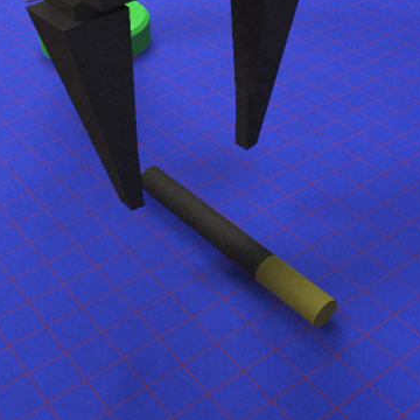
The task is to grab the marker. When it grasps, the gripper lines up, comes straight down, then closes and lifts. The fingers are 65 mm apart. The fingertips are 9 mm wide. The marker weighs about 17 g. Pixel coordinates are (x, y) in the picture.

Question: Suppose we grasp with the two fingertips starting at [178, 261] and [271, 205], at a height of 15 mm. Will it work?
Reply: No
